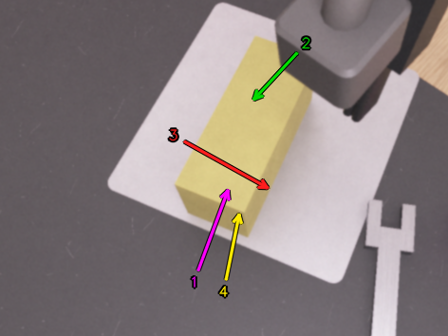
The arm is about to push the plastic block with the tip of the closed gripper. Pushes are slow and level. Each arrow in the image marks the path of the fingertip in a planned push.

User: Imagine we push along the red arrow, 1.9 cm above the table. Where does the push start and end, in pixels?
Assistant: From (184, 141) to (267, 187)

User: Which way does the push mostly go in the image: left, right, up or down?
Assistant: right

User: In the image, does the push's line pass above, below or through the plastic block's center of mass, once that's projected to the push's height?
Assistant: Below it

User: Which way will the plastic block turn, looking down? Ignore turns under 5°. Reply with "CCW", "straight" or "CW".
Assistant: CCW
